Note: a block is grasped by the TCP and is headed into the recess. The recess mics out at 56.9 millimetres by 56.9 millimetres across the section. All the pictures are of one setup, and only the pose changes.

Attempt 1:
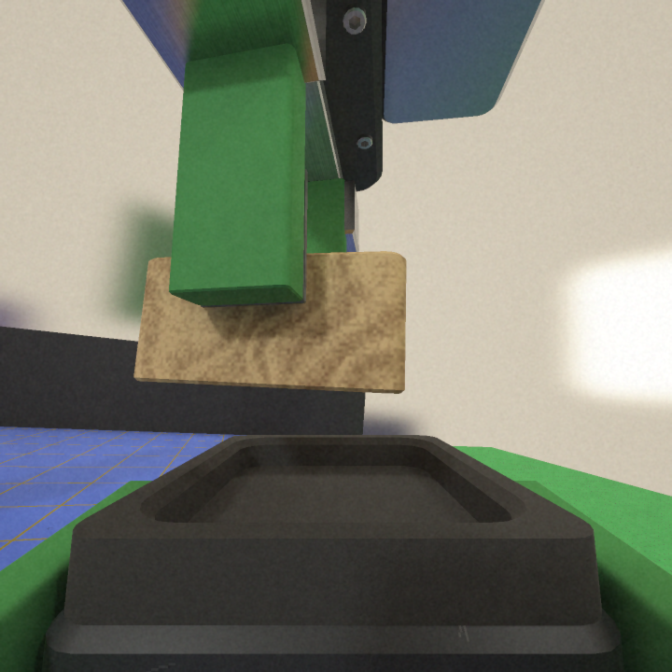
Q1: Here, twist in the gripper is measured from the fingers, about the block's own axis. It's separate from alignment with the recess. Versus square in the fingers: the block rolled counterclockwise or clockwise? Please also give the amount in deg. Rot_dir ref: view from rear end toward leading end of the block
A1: 0°
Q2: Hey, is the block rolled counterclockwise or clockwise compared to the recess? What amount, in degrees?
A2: clockwise, 9°
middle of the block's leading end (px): (295, 385)
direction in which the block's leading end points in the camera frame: [-0.04, 0.99, -0.13]

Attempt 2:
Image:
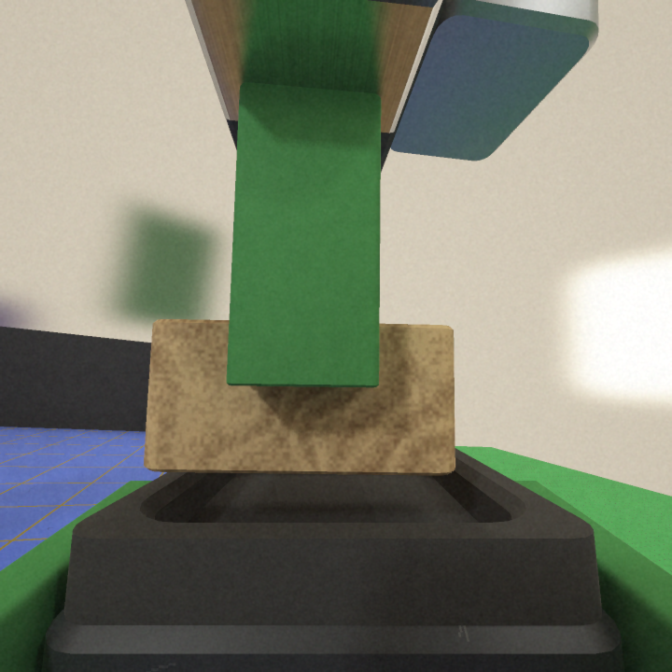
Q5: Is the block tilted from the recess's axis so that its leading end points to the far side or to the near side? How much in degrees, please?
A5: far side, 3°
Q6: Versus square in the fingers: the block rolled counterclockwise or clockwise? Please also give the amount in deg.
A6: clockwise, 4°
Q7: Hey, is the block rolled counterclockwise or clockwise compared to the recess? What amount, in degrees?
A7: counterclockwise, 1°
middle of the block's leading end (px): (309, 435)
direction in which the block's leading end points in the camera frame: [-0.02, 1.00, -0.08]

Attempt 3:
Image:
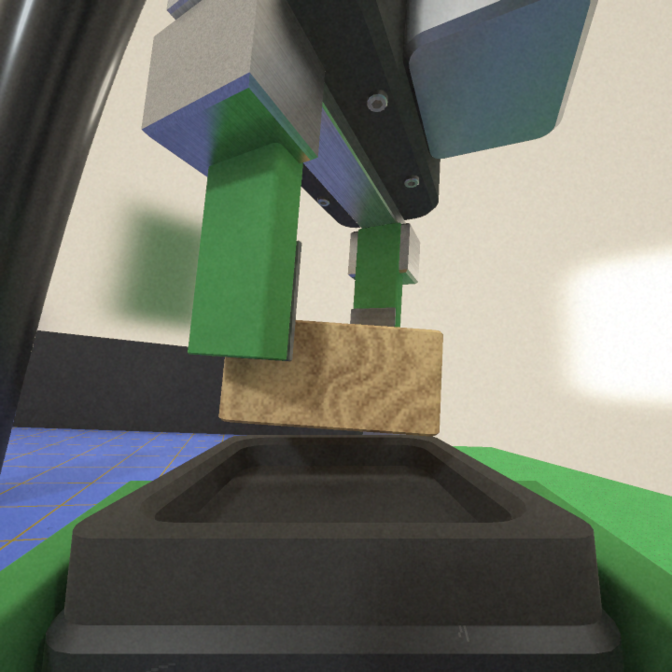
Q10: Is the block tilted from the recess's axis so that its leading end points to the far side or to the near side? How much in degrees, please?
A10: far side, 2°
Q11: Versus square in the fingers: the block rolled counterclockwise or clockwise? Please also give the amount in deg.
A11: counterclockwise, 29°
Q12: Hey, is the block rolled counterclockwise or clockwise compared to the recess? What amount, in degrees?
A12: counterclockwise, 1°
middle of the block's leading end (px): (329, 412)
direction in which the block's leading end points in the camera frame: [-0.07, 0.99, -0.09]

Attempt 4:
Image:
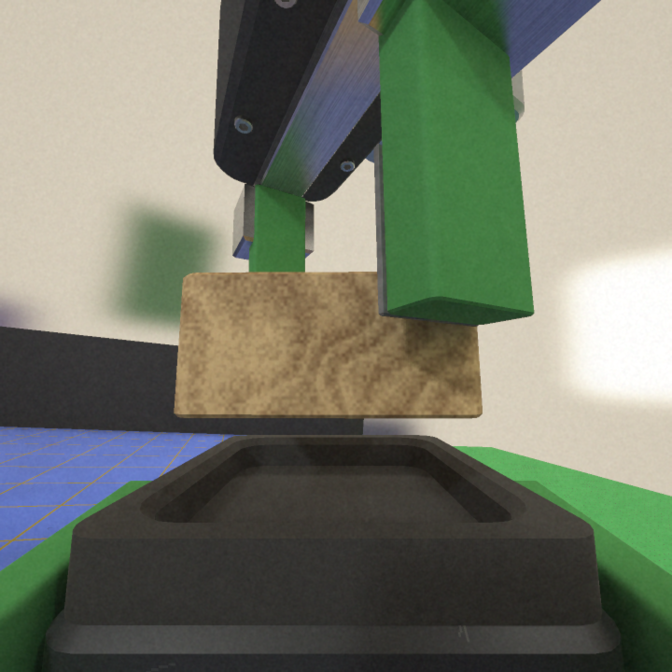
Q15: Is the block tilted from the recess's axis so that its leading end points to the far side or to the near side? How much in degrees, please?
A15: 0°
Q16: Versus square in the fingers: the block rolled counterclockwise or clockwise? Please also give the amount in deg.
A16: clockwise, 30°
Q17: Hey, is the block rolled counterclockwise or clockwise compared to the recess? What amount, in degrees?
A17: clockwise, 1°
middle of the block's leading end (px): (330, 405)
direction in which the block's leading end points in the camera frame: [0.00, 0.99, -0.13]

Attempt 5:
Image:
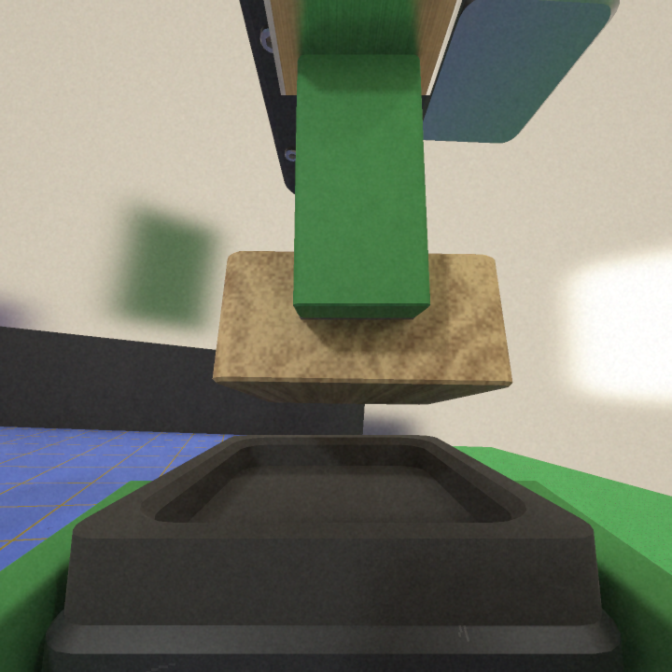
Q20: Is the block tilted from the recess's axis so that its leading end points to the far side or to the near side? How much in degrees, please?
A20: near side, 8°
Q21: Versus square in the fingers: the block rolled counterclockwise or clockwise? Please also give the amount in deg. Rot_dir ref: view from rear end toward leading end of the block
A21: 0°
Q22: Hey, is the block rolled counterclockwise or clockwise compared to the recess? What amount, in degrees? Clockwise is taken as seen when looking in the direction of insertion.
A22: 0°
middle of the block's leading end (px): (353, 396)
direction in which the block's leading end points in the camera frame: [-0.02, 0.96, -0.27]

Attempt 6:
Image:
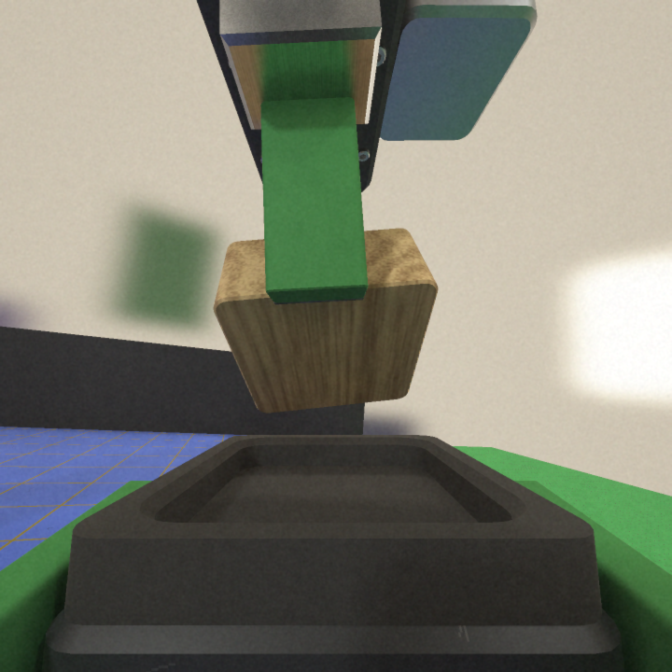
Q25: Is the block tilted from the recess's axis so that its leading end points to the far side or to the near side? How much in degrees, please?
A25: near side, 34°
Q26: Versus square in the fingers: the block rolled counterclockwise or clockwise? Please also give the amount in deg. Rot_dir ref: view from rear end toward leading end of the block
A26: counterclockwise, 2°
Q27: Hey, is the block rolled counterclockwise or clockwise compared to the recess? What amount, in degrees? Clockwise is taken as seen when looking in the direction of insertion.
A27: 0°
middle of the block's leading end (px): (331, 361)
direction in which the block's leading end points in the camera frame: [0.10, 0.74, -0.66]

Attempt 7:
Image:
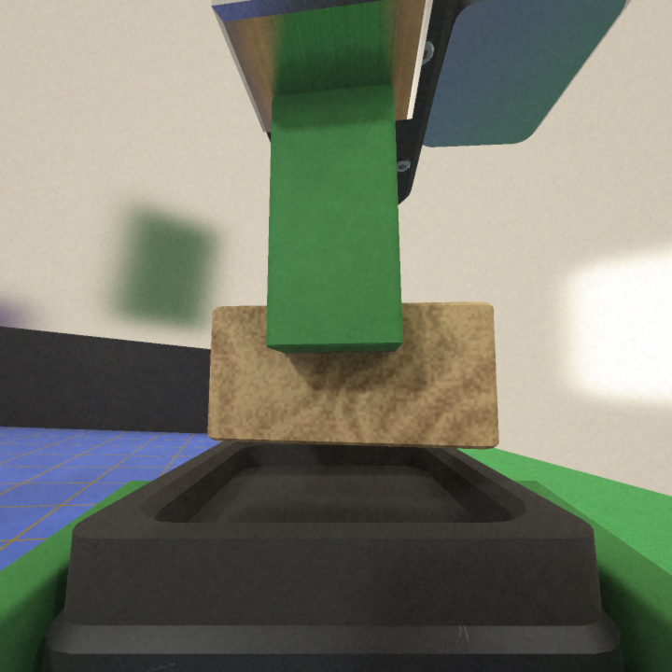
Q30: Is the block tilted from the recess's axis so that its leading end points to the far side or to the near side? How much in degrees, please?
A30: far side, 3°
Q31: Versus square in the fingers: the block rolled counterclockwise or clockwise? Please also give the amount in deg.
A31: 0°
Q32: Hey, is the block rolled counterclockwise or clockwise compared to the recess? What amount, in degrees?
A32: clockwise, 6°
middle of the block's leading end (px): (351, 419)
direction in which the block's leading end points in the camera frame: [0.00, 1.00, -0.09]

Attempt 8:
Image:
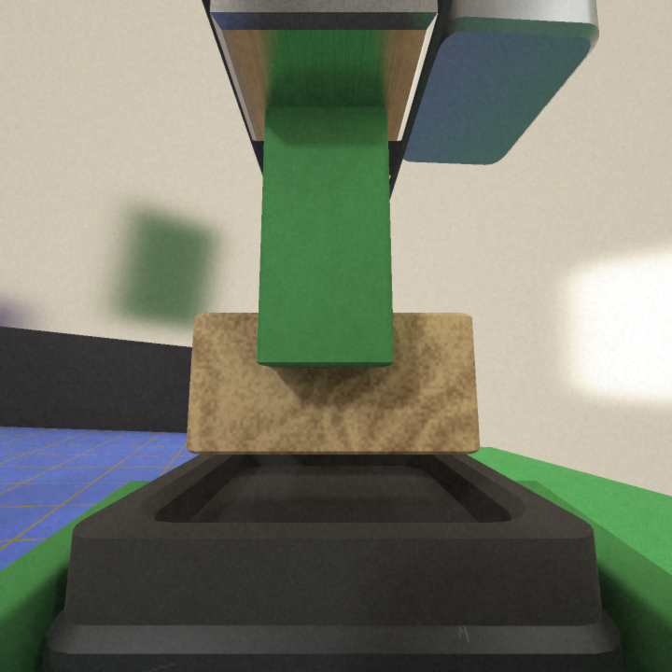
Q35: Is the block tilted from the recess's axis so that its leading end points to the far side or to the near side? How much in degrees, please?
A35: 0°
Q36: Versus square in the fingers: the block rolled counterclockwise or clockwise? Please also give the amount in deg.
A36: 0°
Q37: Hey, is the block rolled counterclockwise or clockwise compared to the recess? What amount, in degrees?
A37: 0°
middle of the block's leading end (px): (333, 429)
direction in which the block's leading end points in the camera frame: [0.00, 0.99, -0.13]
